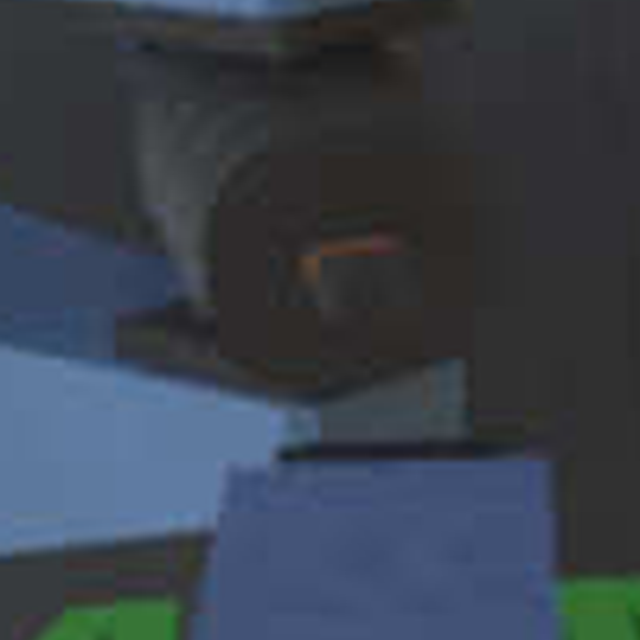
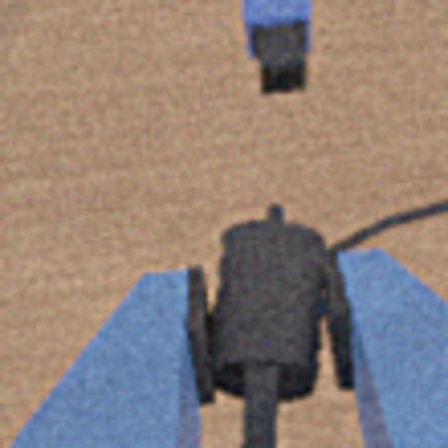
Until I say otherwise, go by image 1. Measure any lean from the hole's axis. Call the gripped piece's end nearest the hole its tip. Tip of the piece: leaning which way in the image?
Right

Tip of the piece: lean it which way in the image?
Left

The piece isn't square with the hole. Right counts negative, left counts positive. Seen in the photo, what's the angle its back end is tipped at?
16.6°

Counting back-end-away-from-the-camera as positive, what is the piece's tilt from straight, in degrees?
-7.3 degrees

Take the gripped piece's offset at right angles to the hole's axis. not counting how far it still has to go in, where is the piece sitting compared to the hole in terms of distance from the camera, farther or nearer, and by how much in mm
nearer, 3.5 mm

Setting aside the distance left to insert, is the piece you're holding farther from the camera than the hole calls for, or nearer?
Nearer

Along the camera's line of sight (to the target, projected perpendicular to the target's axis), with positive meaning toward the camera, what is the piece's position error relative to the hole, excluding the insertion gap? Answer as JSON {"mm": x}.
{"mm": 3.5}

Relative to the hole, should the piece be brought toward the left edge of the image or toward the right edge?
It should be brought toward the right edge.
